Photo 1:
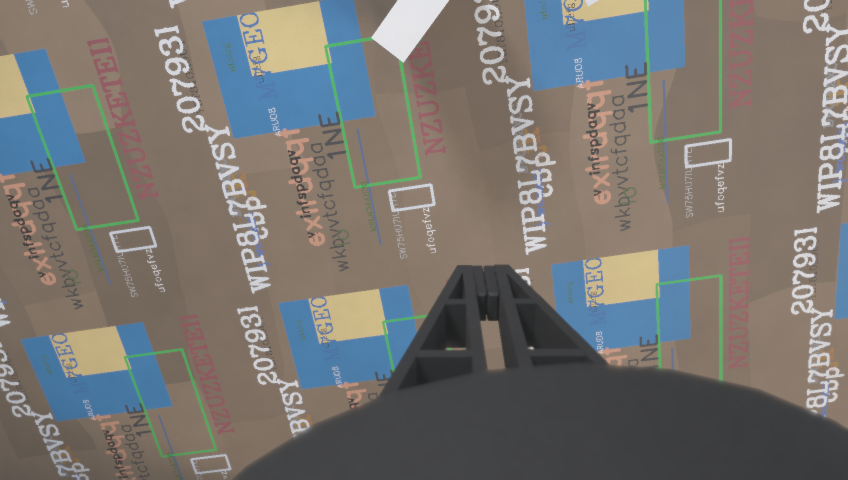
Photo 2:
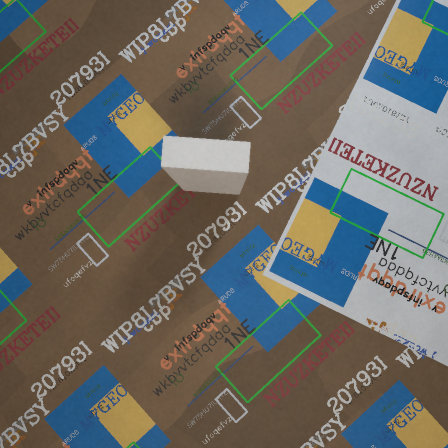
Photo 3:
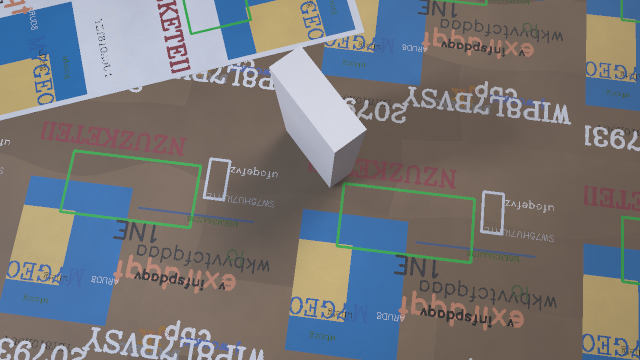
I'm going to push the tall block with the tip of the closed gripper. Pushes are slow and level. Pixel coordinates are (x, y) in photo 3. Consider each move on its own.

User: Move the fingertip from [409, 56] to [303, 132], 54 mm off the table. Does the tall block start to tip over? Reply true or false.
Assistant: true

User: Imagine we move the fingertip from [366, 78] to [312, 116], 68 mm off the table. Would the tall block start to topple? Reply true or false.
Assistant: true

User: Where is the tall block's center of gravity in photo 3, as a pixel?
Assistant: [317, 130]
